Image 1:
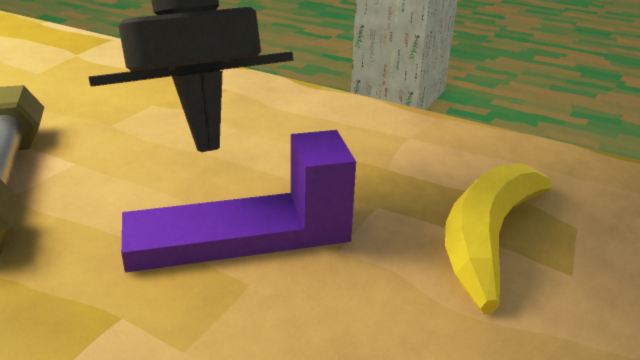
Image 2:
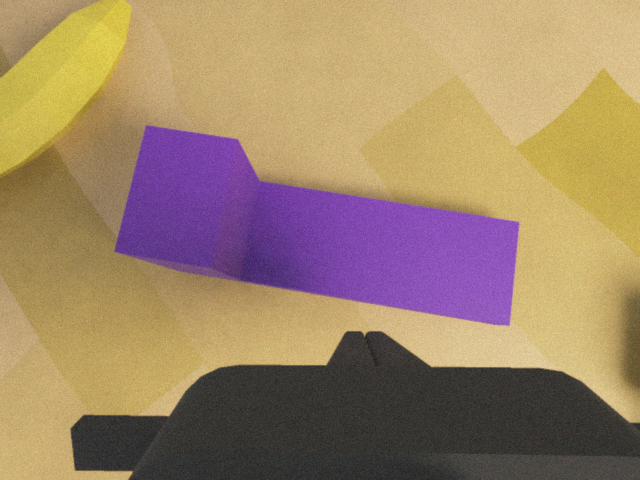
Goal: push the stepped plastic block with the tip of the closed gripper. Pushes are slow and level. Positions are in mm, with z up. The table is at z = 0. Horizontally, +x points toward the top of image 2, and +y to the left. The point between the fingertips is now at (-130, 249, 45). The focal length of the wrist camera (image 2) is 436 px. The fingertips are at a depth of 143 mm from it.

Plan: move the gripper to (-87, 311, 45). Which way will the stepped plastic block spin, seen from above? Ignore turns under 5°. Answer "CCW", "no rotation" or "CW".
CW
